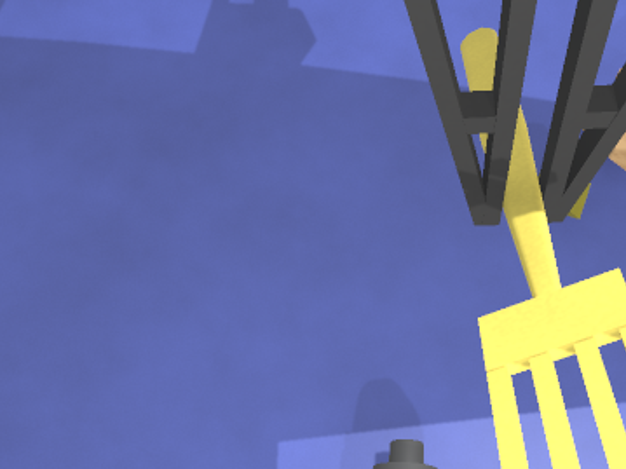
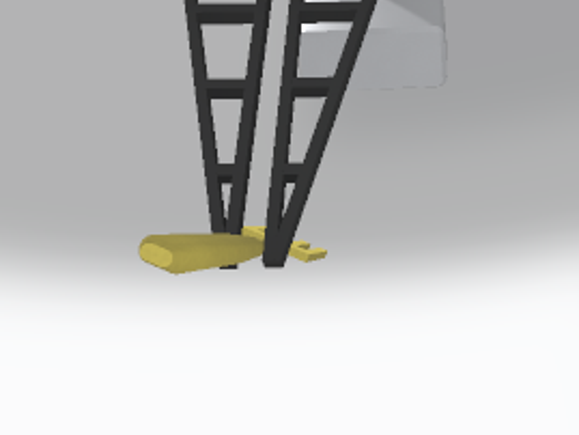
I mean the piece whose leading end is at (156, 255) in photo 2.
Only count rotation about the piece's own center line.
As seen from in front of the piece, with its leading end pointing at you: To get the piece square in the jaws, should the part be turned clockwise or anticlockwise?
anticlockwise
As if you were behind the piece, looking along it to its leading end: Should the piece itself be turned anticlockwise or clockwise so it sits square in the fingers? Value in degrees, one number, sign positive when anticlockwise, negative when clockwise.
-22
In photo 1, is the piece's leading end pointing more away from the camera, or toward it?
away
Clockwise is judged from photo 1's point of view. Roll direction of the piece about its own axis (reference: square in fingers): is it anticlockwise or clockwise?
anticlockwise
